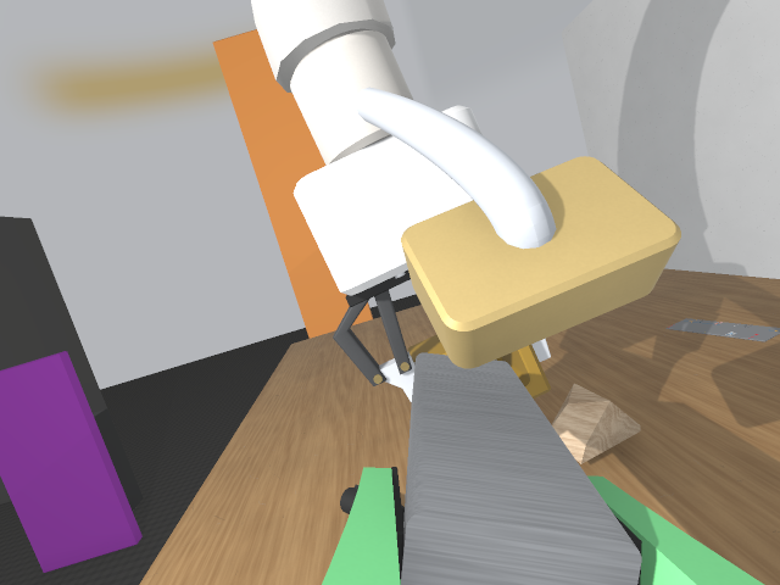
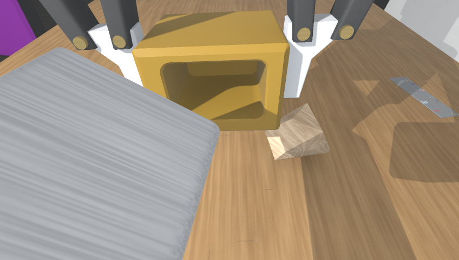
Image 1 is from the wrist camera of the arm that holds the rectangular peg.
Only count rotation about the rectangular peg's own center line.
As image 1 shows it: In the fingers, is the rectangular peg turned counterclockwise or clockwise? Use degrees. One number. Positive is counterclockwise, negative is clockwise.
-2
